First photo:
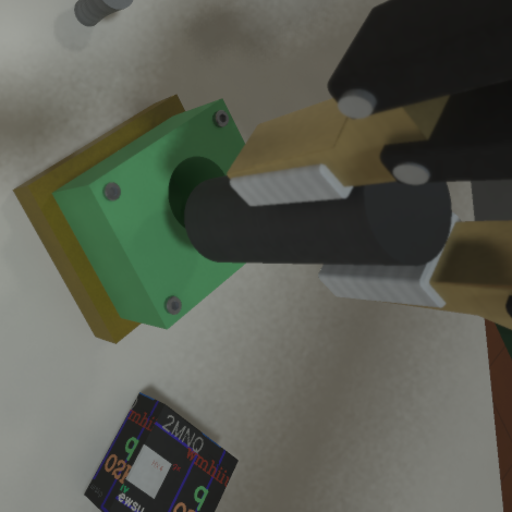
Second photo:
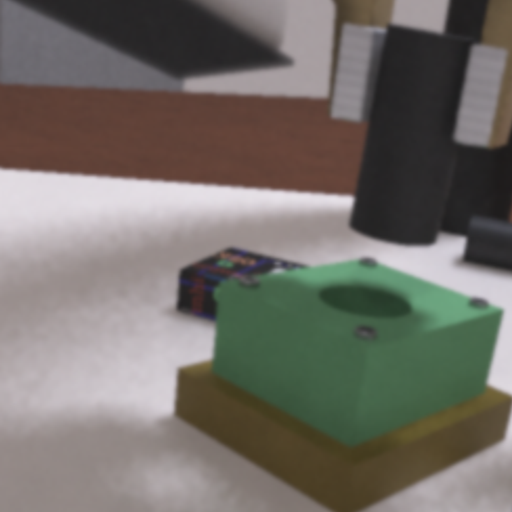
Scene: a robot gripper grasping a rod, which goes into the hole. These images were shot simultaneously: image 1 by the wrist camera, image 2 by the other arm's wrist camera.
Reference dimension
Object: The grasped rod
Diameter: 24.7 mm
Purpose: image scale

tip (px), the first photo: (219, 220)
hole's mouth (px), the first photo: (200, 194)
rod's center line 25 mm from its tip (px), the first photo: (291, 213)
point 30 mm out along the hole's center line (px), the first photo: (276, 185)
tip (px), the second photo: (392, 232)
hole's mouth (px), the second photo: (365, 301)
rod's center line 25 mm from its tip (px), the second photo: (412, 141)
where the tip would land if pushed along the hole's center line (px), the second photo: (382, 291)
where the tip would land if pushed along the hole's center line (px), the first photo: (180, 222)

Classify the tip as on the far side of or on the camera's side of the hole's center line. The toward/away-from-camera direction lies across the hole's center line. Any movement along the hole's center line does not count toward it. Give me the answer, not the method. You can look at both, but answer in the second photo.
far side

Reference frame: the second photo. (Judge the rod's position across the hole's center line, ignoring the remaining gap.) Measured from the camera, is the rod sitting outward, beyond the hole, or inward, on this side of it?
Outward

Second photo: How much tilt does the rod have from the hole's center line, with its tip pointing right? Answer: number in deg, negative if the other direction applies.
-2

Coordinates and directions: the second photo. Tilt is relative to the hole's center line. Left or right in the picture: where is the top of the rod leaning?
Right

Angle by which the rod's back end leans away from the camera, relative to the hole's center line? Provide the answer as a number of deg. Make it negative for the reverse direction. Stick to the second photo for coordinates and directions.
-1

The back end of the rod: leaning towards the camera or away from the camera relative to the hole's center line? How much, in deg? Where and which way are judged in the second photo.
1 deg towards

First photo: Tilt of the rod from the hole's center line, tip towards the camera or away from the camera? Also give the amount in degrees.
1 deg away
